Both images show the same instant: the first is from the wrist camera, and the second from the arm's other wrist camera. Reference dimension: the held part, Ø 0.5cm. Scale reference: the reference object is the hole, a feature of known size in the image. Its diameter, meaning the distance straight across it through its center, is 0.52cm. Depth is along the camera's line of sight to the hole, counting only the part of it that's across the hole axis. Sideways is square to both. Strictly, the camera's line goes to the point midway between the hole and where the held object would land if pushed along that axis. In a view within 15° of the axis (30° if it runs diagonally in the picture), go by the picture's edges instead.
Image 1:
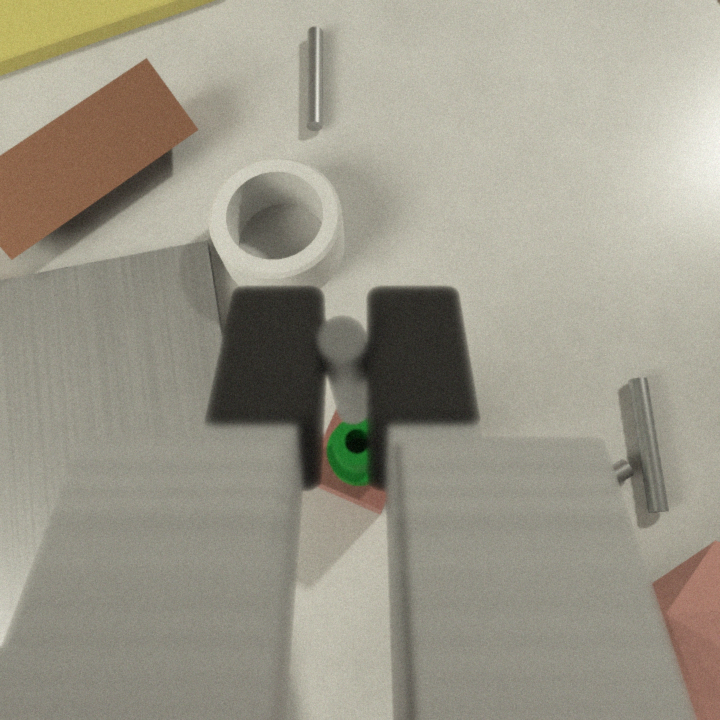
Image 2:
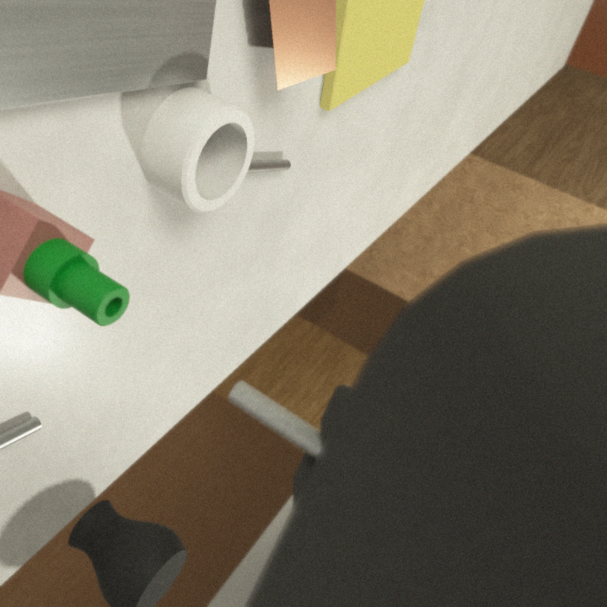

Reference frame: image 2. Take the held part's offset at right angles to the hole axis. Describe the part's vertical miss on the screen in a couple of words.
Too far down
